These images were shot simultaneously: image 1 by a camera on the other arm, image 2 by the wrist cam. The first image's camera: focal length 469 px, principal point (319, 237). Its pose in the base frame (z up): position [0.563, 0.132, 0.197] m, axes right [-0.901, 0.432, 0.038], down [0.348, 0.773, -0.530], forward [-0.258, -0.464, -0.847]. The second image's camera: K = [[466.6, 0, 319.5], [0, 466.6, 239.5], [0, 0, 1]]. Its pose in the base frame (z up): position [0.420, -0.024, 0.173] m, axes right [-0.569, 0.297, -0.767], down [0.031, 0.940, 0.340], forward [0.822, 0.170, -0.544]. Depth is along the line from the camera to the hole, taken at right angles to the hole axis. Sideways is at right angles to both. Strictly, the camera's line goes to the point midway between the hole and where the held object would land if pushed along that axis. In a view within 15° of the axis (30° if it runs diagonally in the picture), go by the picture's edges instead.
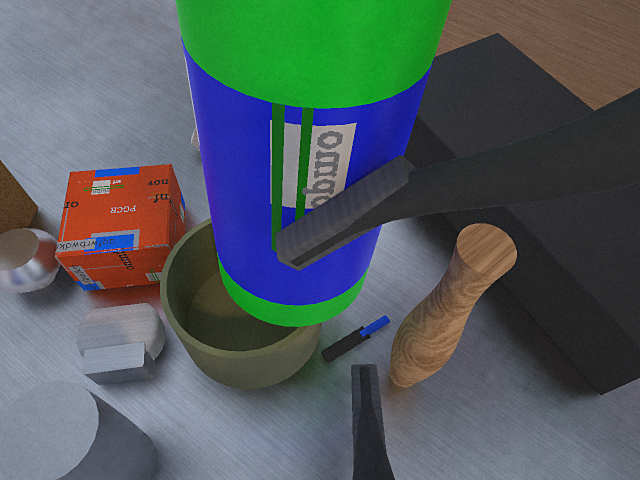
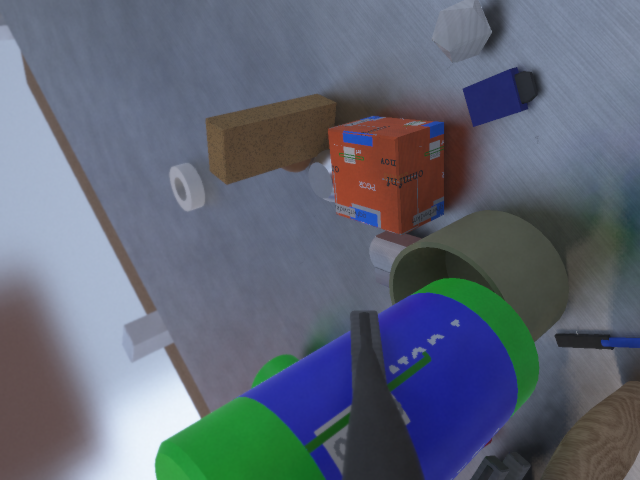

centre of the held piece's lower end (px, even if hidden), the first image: (293, 262)
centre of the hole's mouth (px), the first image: (244, 277)
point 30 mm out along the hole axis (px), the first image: (235, 233)
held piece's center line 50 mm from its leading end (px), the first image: (301, 162)
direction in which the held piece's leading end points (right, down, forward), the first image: [-0.08, 0.59, 0.80]
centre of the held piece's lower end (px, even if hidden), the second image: (471, 342)
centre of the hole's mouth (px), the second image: (444, 311)
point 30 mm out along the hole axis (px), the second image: (394, 346)
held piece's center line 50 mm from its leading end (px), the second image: (382, 412)
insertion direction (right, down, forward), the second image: [0.77, -0.34, 0.54]
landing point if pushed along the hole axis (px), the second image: (484, 331)
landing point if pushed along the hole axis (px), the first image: (294, 273)
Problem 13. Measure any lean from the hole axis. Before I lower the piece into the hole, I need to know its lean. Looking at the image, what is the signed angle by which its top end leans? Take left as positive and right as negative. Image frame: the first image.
-3°
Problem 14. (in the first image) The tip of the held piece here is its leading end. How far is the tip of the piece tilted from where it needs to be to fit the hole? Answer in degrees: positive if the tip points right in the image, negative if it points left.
-3°
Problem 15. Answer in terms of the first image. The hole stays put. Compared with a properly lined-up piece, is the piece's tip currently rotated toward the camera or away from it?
The tip is rotated 4° toward the camera.
